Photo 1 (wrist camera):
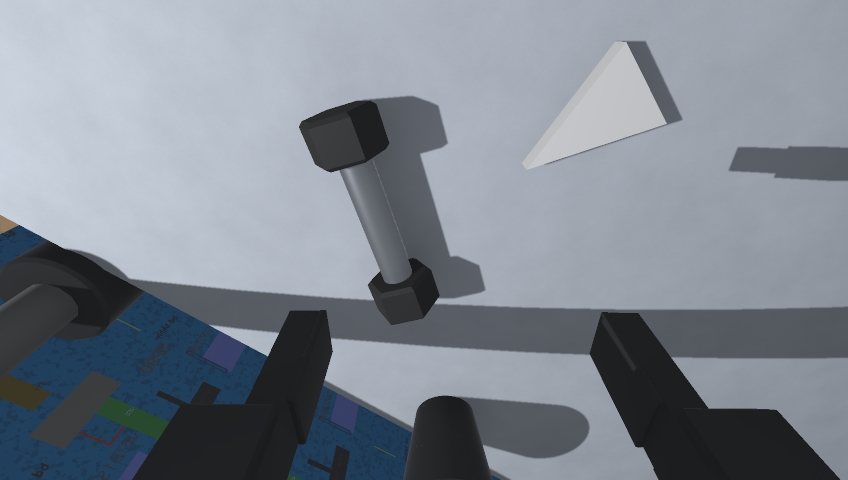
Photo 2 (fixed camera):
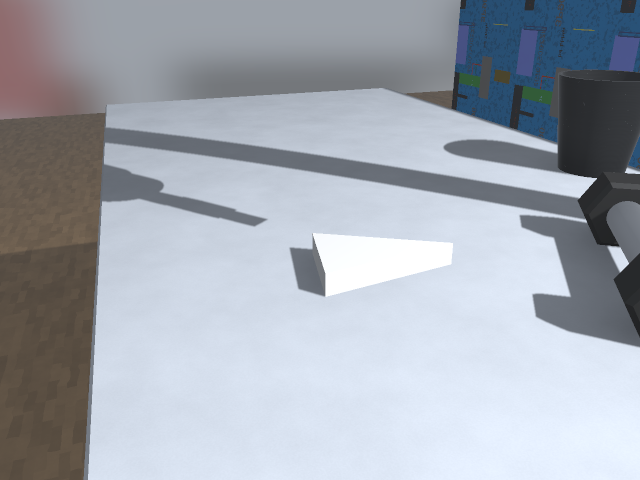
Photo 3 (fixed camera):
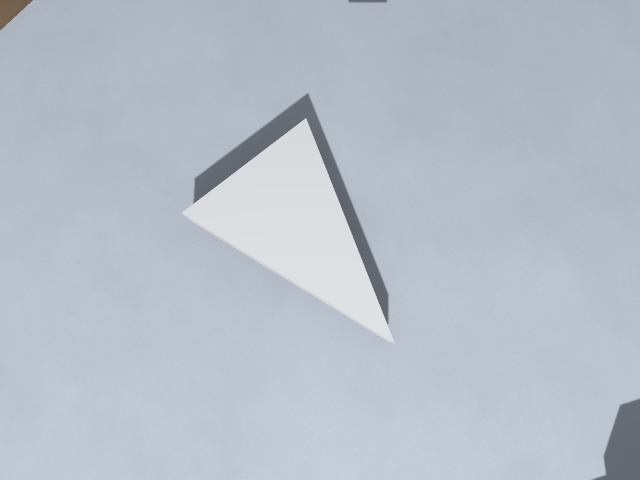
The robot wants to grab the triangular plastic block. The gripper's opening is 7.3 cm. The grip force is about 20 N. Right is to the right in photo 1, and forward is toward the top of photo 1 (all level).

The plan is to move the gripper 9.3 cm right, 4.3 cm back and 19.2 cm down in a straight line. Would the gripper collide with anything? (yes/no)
no
